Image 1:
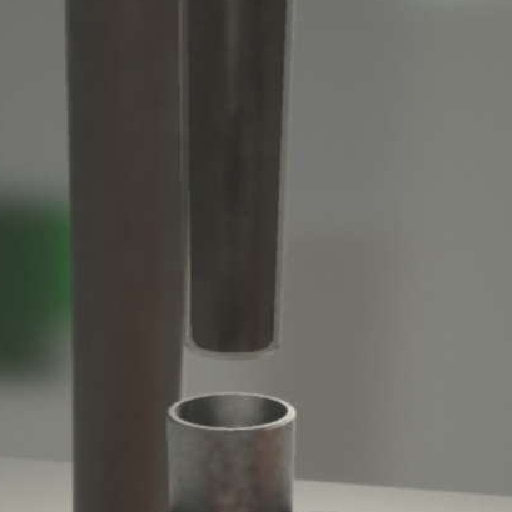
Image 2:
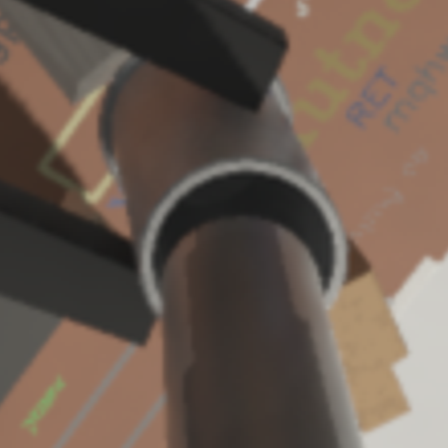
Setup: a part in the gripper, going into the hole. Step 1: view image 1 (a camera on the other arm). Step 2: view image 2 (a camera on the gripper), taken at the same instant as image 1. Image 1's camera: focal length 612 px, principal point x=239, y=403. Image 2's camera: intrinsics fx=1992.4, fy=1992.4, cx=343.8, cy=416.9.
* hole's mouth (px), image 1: x=231, y=409
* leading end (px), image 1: x=232, y=348
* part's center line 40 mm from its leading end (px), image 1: x=236, y=54
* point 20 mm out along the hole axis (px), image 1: x=230, y=284
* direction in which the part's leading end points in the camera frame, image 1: [-0.02, 0.94, 0.35]
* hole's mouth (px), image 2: x=244, y=259
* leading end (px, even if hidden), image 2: x=239, y=289
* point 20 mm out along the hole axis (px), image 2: x=269, y=330
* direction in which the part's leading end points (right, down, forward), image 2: [-0.10, -0.38, 0.92]
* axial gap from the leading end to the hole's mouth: 11 mm
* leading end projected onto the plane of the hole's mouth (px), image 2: x=227, y=254
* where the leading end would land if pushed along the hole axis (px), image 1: x=232, y=412

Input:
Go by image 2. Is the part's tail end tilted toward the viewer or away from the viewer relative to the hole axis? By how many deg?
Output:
toward, 1.7°

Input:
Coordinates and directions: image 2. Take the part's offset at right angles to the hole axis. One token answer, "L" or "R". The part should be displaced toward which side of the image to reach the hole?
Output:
R

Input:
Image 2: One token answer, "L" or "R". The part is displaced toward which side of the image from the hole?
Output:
L

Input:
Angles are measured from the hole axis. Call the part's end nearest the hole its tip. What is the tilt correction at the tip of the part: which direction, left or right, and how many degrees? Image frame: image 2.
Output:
Left, 3.3°

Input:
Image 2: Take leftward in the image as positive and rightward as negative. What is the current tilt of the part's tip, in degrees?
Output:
-3.3°

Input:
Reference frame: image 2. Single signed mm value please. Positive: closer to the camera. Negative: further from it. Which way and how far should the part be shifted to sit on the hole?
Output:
-1

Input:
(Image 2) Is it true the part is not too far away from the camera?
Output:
Yes

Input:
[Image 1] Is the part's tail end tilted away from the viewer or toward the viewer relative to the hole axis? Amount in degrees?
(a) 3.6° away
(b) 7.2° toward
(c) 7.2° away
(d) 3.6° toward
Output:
d

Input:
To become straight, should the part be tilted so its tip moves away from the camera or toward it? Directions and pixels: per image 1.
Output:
It should be tilted so its tip moves toward the camera.
